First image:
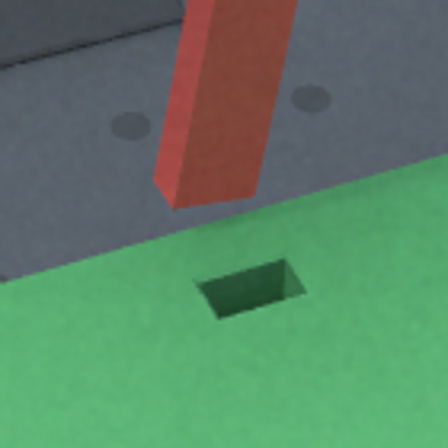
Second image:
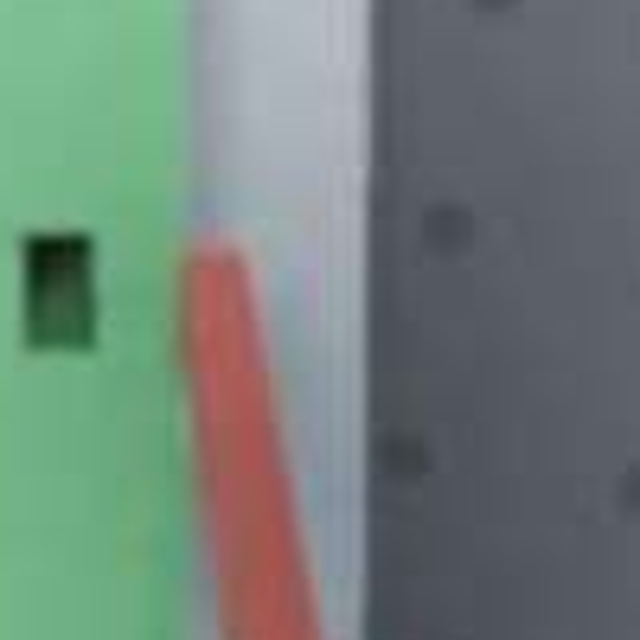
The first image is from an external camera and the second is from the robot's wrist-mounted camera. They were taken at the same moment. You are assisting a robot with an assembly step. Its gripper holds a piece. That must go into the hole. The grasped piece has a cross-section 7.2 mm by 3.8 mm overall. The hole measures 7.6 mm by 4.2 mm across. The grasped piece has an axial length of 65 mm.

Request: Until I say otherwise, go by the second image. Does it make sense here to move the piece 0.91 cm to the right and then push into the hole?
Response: No. That move goes the wrong way. Swing the piece's tail end 10° toward the viewer, pivoting on its tip. Shift the piece 0.91 cm to the left. Then slide it straight in.
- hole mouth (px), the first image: (252, 285)
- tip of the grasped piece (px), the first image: (204, 188)
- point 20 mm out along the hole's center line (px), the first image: (264, 85)
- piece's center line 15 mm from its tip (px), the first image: (237, 27)
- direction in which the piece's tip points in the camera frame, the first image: [-0.16, 0.63, 0.76]
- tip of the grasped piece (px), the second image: (212, 303)
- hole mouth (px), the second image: (59, 295)
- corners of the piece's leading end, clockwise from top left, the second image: (180, 250), (244, 249), (243, 355), (180, 356)
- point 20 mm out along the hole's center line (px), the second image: (59, 422)
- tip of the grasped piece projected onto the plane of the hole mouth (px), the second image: (210, 289)
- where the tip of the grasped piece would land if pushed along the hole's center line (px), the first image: (203, 210)
